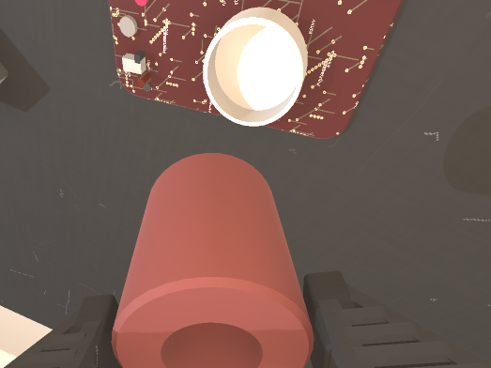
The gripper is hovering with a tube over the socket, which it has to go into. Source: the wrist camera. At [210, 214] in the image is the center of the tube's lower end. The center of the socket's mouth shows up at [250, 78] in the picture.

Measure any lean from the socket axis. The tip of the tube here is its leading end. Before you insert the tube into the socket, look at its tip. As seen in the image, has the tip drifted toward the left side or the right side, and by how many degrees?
The left side, 12 degrees

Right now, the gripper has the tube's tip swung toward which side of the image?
Left

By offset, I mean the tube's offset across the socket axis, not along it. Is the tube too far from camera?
Yes

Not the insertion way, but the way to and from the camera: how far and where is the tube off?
2.5 mm too far from the camera

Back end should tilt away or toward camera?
away

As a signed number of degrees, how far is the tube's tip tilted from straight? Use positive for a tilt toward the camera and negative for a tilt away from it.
-17°

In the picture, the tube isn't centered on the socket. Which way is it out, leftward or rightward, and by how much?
Rightward, 8.4 mm

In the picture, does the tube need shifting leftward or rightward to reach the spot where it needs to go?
It needs shifting leftward.
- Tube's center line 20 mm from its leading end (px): [210, 257]
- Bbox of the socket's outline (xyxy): [207, 24, 297, 122]
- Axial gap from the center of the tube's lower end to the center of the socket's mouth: 77.5 mm
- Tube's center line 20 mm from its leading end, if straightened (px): [186, 266]
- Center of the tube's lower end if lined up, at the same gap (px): [187, 195]
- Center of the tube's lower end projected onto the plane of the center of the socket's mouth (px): [265, 93]
